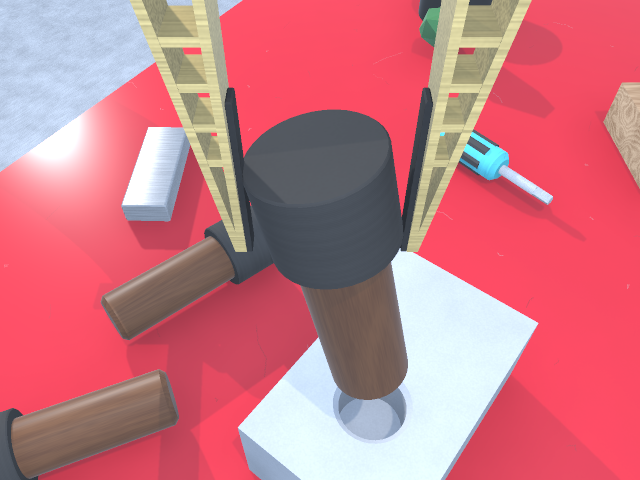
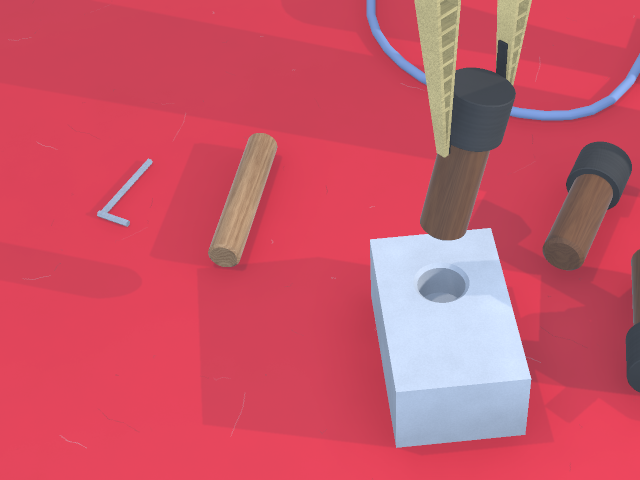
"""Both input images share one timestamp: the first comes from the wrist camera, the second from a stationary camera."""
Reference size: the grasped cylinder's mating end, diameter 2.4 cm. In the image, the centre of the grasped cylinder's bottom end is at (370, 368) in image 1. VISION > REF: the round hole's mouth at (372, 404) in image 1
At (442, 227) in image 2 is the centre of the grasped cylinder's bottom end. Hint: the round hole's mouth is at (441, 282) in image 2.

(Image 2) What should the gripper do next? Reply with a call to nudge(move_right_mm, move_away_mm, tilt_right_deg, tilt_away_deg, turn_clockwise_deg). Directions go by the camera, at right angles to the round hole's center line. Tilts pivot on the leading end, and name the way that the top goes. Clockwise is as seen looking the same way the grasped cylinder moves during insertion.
nudge(0.3, -4.9, -11, -6, 0)
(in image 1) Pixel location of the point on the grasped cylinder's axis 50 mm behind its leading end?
(342, 262)
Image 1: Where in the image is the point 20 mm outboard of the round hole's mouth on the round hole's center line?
(376, 378)
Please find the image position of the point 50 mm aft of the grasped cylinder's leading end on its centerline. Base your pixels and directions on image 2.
(464, 147)
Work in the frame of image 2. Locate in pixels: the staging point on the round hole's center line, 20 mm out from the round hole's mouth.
(442, 254)
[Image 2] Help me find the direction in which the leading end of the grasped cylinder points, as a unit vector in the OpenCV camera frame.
[-0.15, 0.76, 0.63]
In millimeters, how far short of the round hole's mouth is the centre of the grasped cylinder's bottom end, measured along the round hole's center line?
34.3 mm
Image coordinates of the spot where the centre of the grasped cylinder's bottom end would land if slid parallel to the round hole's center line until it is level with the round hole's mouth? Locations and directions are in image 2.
(441, 275)
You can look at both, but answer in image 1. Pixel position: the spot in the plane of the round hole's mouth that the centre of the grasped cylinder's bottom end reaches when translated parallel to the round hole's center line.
(363, 413)
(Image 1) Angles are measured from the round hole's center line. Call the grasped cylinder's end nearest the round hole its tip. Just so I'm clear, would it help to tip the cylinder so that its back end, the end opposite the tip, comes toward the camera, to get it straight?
Yes
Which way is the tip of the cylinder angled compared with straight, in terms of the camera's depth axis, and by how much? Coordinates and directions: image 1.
Toward the camera, 2°
